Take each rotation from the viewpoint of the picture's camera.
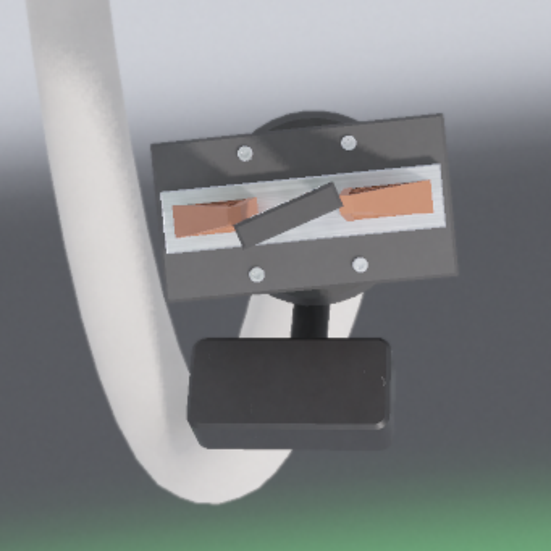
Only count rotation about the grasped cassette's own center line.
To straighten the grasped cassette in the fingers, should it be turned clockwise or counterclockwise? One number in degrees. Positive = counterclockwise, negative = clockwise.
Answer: -18
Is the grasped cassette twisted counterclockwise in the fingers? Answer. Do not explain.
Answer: Yes
